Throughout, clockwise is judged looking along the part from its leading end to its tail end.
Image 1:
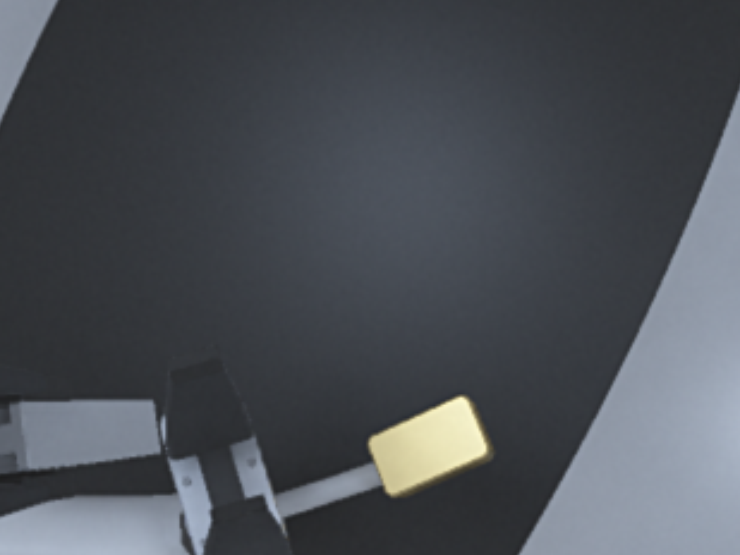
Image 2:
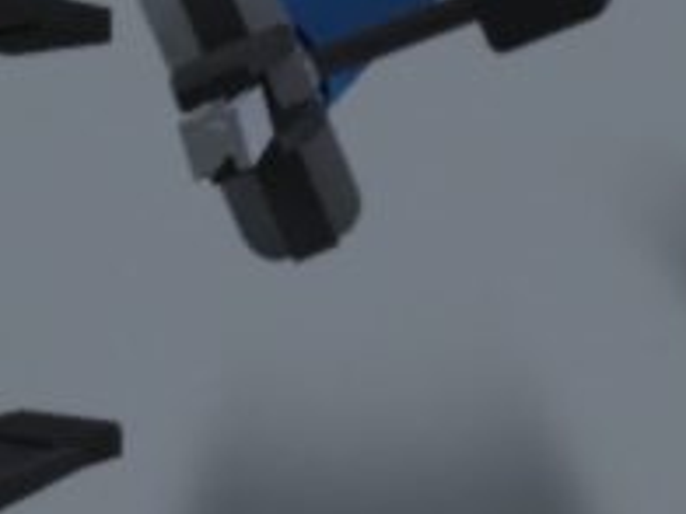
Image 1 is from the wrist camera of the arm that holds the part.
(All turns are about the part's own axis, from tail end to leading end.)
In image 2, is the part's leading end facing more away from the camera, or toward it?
toward
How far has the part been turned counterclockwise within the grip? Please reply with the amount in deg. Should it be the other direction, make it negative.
-8
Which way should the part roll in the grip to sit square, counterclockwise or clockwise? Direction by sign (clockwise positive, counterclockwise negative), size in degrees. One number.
-8
